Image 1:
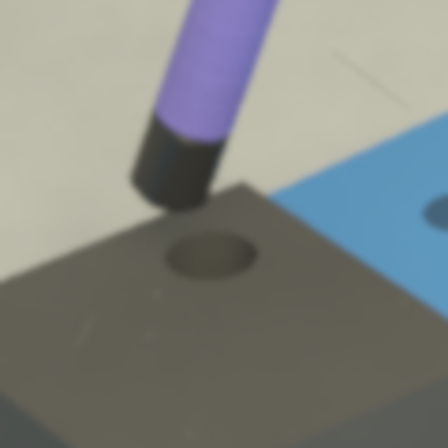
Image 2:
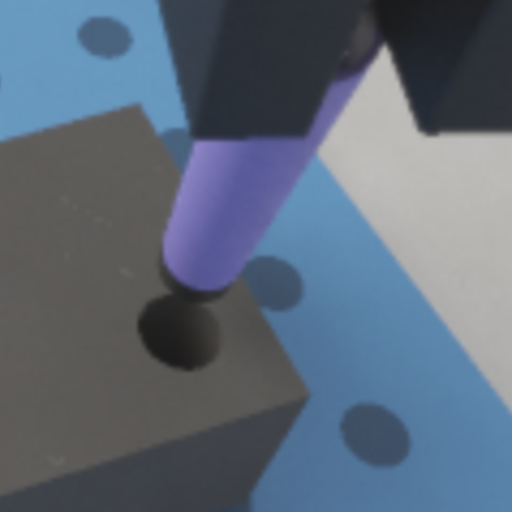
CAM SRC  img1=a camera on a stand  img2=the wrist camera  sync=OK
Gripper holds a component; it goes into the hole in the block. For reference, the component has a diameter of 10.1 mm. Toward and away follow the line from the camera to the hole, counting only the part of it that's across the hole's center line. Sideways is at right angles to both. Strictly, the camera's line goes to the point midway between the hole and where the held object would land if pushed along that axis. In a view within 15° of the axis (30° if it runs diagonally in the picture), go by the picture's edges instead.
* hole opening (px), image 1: (211, 255)
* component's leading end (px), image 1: (166, 193)
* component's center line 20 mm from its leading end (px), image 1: (213, 60)
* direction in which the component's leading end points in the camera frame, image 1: [-0.29, 0.85, 0.45]
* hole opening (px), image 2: (180, 331)
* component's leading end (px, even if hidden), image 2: (195, 267)
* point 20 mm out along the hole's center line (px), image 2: (209, 259)
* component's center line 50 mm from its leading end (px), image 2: (237, 178)
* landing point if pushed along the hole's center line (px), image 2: (182, 300)
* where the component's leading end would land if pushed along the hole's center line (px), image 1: (171, 259)
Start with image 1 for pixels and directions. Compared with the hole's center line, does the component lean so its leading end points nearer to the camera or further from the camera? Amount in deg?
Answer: further, 4 degrees
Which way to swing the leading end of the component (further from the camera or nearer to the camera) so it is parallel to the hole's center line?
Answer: nearer
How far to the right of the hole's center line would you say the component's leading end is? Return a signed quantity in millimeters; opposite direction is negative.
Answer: -5
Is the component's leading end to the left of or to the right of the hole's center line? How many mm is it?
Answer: left, 5 mm
